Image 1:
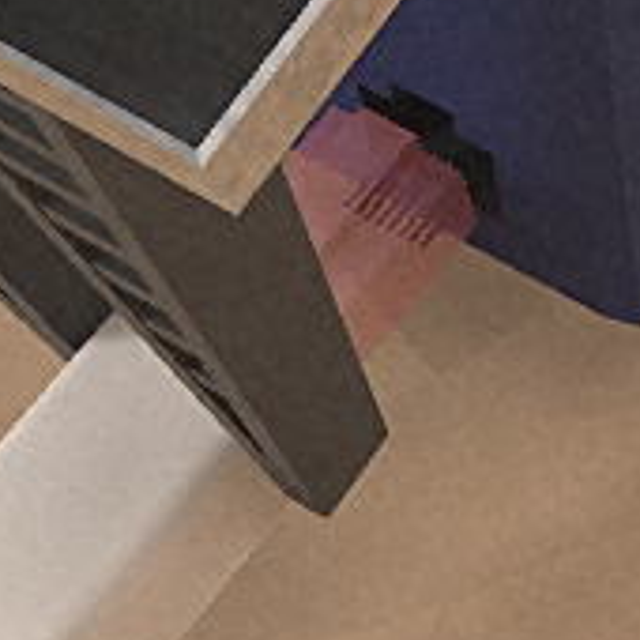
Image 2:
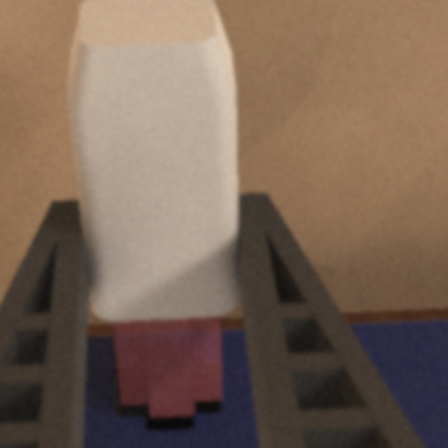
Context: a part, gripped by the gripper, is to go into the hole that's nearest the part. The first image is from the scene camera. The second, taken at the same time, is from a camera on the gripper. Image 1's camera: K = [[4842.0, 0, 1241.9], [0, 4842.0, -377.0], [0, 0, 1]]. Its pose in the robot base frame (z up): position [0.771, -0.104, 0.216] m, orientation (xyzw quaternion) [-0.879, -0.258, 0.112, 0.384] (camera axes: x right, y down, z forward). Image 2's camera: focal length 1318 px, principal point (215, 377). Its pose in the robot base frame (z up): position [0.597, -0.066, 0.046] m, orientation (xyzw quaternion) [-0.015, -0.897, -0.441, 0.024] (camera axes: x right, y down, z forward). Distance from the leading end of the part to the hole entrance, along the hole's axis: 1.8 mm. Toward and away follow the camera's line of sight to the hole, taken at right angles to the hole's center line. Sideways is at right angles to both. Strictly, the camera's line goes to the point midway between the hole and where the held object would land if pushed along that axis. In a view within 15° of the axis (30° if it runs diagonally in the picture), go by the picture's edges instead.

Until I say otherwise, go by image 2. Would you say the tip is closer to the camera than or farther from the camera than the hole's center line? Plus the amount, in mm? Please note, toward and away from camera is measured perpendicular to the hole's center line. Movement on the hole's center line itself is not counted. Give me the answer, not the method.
0.6 mm closer
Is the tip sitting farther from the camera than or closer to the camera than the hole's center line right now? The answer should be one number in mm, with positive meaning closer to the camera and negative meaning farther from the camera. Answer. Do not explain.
+0.6
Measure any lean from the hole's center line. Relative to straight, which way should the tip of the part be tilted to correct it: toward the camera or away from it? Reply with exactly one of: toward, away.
away
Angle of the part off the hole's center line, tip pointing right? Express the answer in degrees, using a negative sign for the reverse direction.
0
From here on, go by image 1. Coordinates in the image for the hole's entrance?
(429, 152)
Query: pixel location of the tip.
(407, 161)
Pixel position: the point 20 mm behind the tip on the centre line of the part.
(230, 373)
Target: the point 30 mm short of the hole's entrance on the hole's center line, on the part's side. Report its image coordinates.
(145, 434)
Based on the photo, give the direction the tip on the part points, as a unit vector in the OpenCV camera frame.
[0.53, -0.68, 0.51]
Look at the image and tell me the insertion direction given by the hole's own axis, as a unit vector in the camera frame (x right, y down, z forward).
[0.54, -0.57, 0.62]
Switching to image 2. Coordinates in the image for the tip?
(171, 384)
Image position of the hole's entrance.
(168, 390)
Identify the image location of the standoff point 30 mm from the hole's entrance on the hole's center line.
(157, 210)
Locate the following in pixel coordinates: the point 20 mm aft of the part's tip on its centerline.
(162, 249)
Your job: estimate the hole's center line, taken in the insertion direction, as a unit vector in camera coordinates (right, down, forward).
[0.01, 0.61, 0.79]
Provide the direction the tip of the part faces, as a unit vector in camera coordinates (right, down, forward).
[0.02, 0.72, 0.69]
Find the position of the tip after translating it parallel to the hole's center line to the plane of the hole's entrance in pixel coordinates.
(171, 393)
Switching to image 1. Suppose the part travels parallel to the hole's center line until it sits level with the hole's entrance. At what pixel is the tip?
(424, 144)
